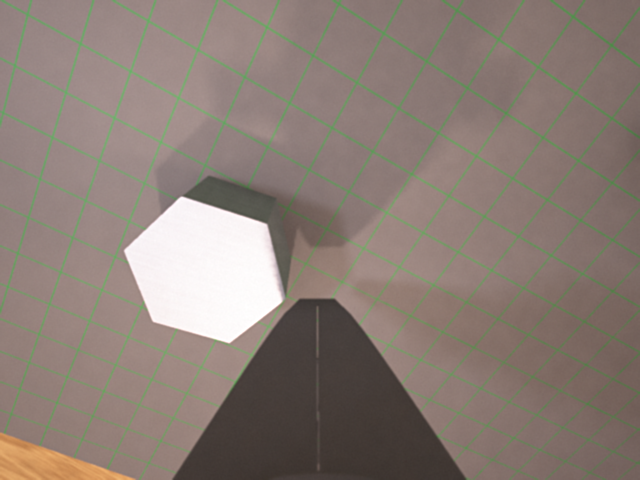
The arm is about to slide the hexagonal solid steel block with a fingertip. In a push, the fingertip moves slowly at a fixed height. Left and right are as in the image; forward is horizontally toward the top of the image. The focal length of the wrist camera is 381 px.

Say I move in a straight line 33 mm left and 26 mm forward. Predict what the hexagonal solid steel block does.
It slides, and turns counterclockwise by about 20° (seen from above).

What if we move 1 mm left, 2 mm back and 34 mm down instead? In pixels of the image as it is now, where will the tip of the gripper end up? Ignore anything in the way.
[315, 277]

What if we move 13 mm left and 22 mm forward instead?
[288, 262]

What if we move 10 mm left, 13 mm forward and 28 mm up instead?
[290, 312]

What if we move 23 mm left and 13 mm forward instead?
[267, 279]

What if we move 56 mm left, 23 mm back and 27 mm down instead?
[216, 316]

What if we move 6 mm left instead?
[305, 304]
